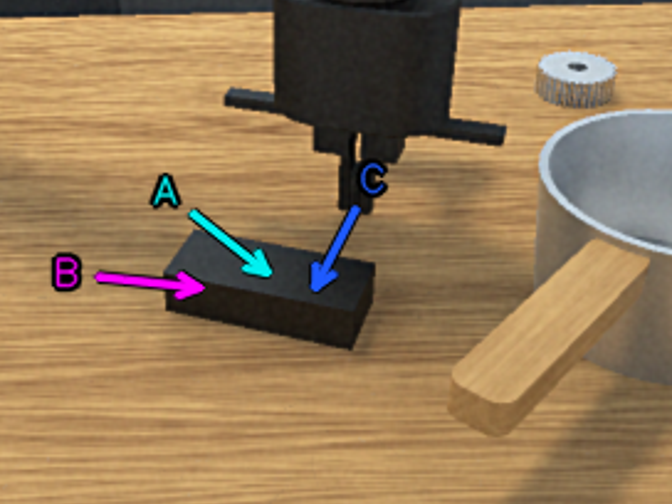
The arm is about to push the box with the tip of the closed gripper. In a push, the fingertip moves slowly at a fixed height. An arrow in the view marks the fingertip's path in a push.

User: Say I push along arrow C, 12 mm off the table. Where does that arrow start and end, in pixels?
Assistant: From (355, 209) to (315, 287)

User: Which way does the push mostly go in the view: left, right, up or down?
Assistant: down

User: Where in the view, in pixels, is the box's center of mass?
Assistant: (269, 287)

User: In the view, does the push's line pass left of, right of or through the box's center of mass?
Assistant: Right of it

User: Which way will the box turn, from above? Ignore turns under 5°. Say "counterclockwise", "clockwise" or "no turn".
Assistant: clockwise
